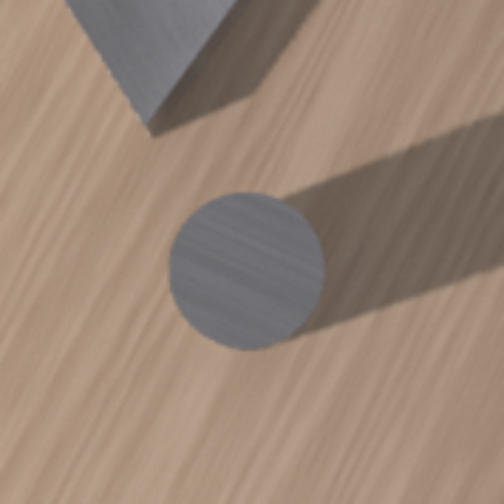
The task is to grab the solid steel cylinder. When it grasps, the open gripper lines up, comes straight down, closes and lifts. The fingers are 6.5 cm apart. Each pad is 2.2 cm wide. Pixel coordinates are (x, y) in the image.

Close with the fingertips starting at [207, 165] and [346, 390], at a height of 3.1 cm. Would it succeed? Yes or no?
Yes
